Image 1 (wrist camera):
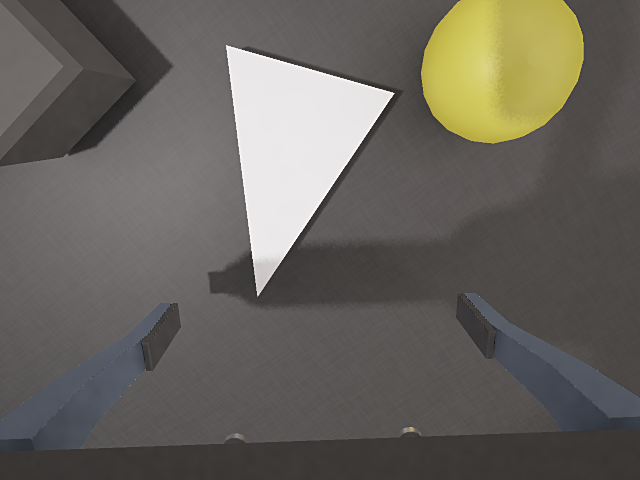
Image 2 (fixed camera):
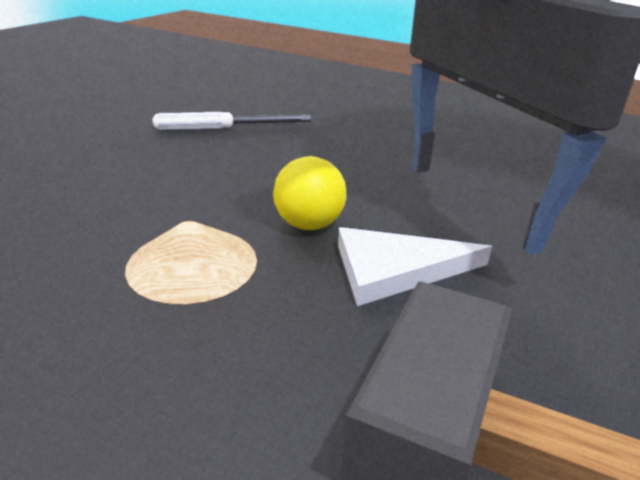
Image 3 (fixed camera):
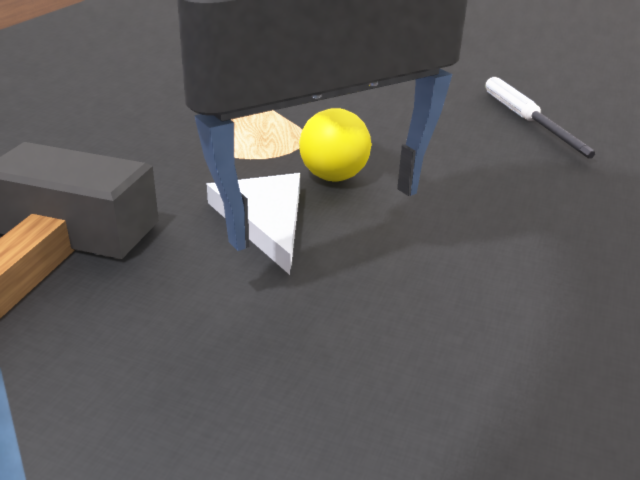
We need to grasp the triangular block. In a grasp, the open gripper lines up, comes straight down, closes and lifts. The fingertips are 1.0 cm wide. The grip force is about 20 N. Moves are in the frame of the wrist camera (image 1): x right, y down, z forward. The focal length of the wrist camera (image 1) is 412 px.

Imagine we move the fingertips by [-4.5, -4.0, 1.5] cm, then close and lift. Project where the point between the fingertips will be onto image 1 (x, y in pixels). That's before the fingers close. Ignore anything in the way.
[212, 208]

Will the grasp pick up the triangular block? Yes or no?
Yes

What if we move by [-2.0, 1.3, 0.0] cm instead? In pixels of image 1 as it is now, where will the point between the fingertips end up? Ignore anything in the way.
[265, 345]

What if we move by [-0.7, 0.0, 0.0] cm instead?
[299, 310]
